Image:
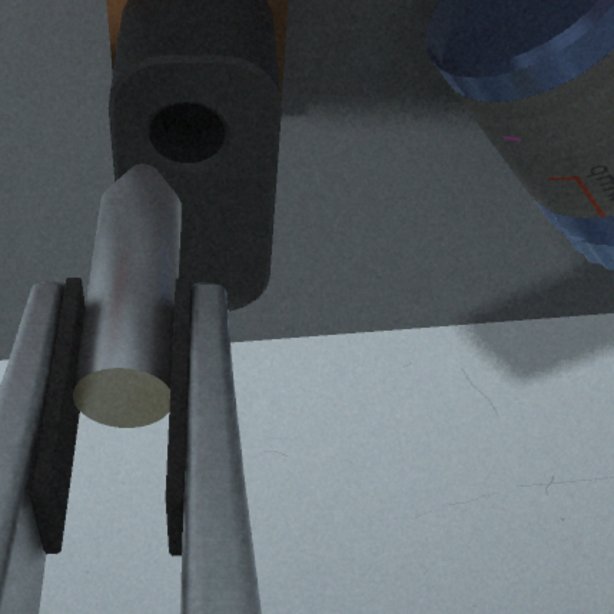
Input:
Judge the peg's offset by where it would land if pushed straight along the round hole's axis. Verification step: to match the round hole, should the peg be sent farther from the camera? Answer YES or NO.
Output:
NO
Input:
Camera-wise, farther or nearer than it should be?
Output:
Farther
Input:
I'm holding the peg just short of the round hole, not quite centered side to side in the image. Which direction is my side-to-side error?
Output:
Leftward.
